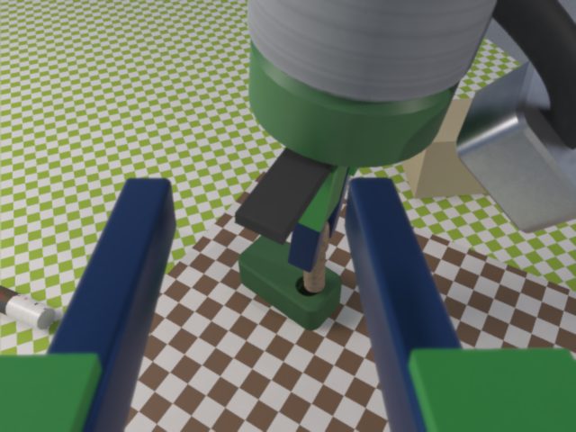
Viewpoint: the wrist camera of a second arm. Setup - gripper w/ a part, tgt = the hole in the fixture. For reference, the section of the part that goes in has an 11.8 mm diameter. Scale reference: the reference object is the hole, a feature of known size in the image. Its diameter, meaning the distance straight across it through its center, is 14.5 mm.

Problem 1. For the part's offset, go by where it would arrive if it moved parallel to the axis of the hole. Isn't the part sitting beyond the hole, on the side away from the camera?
No
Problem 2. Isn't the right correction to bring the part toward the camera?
No
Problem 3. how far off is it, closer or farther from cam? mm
closer, 1.3 mm
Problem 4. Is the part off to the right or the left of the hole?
It's off to the right.
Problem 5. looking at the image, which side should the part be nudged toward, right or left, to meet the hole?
left
